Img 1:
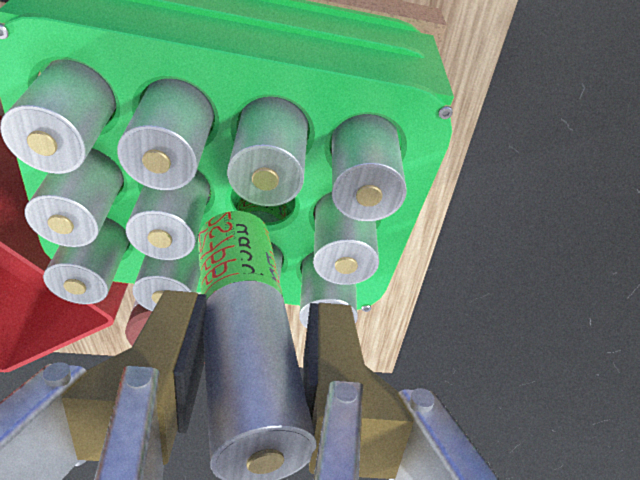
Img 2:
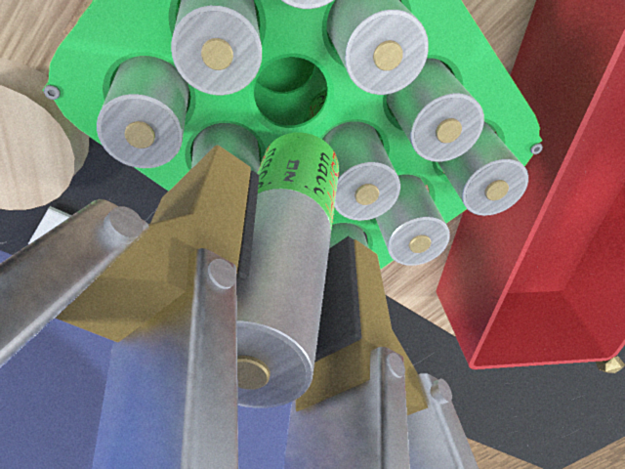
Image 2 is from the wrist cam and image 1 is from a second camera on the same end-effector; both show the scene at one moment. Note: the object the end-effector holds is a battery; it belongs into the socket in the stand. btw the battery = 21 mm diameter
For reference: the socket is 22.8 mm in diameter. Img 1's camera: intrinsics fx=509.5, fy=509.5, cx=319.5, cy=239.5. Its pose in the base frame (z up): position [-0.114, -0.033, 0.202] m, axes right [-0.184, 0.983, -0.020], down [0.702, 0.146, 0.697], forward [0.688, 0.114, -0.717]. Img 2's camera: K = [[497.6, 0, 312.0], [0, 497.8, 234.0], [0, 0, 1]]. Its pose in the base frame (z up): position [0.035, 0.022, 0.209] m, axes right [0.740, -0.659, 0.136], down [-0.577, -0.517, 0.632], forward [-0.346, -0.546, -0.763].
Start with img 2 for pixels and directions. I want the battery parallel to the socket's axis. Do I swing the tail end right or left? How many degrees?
Right, 13°
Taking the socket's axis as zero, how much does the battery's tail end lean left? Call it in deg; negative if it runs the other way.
13
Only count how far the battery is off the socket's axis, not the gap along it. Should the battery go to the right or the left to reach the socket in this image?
The right
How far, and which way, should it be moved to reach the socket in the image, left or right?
2 mm right
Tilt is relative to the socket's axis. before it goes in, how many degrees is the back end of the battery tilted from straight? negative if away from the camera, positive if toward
+7°
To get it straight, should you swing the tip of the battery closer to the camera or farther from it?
closer
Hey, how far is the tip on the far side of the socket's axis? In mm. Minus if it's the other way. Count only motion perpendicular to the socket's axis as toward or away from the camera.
9
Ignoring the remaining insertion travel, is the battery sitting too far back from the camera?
Yes.
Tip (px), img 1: (234, 238)
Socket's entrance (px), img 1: (262, 204)
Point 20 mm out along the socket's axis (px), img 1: (256, 245)
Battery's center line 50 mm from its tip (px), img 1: (253, 375)
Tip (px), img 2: (300, 167)
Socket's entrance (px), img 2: (291, 96)
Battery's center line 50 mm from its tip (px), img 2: (269, 287)
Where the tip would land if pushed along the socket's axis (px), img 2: (291, 124)
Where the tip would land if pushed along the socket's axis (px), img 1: (244, 186)
